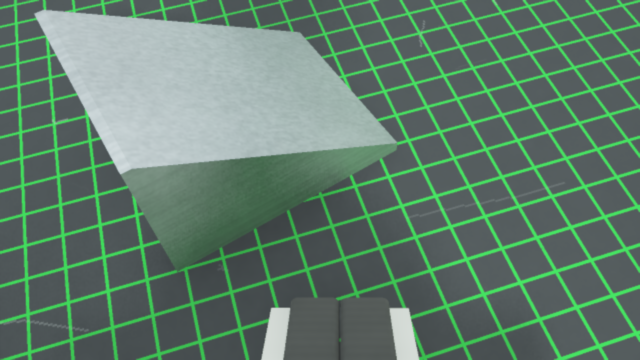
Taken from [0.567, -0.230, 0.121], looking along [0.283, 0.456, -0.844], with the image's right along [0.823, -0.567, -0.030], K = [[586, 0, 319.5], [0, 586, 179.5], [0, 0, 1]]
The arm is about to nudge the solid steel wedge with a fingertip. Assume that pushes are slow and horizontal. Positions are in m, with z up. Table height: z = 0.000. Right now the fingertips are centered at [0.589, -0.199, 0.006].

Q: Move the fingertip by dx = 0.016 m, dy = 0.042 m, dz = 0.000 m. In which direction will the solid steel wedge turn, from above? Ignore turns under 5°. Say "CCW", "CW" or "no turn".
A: CCW

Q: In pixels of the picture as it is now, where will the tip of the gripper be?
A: [292, 148]

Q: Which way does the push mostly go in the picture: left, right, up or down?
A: up

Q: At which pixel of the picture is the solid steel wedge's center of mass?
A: [205, 123]

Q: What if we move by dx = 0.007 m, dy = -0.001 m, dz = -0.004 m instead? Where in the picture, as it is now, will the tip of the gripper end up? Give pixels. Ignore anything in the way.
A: [370, 317]

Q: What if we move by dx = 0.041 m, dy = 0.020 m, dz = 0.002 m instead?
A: [433, 153]
